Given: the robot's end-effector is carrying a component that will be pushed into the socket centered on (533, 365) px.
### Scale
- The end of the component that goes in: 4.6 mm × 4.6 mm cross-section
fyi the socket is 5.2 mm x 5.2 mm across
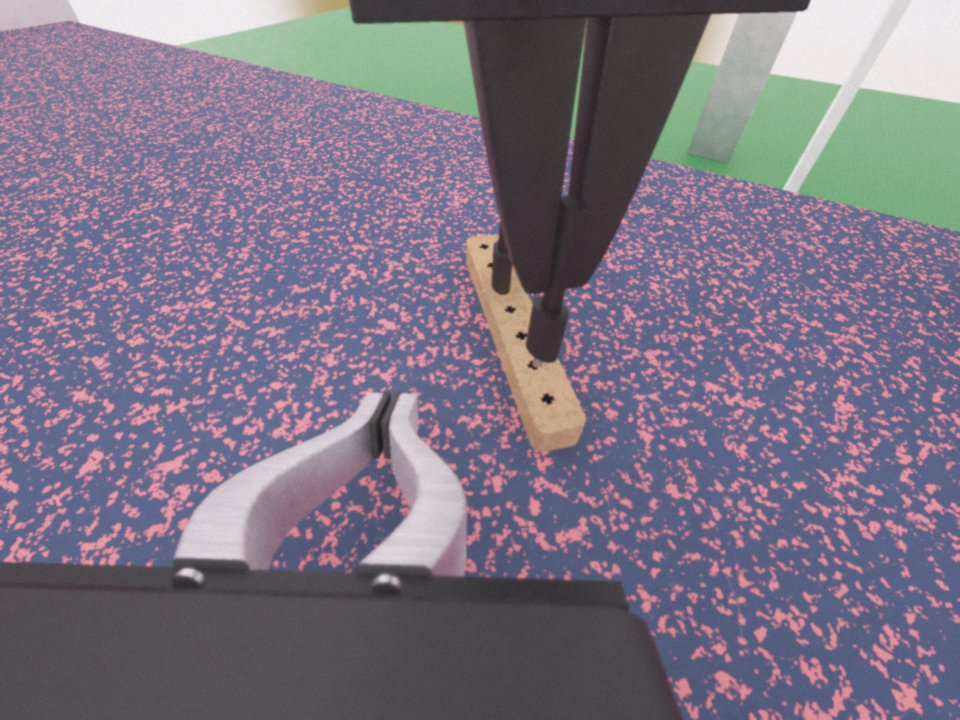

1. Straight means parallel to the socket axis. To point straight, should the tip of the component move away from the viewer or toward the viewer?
toward

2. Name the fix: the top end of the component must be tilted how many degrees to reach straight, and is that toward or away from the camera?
1.5 degrees away from the camera

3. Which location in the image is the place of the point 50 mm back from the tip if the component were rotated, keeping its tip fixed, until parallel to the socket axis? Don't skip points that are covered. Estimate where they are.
[559, 250]

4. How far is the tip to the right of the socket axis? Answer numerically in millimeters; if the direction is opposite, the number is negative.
2

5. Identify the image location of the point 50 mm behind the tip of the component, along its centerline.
[562, 254]

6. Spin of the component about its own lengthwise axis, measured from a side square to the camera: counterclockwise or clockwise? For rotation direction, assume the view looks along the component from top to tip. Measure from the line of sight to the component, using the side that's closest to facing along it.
clockwise

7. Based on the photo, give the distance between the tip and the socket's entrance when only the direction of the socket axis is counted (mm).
10 mm

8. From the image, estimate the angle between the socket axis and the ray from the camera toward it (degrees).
41.7 degrees

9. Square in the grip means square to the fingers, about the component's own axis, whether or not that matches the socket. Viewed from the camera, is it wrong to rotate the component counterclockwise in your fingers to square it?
Yes

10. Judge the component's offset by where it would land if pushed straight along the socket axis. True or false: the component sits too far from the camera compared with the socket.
False

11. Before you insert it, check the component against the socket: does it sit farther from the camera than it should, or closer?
Closer

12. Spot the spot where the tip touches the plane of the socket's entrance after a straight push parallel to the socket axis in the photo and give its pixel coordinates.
[535, 380]

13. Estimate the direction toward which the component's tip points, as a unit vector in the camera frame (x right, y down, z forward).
[-0.03, 0.64, 0.77]

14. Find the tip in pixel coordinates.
[538, 363]

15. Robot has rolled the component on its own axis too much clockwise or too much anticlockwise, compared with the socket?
anticlockwise

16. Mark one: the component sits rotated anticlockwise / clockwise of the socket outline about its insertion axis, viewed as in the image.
anticlockwise

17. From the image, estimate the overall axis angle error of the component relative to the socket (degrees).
2.1 degrees
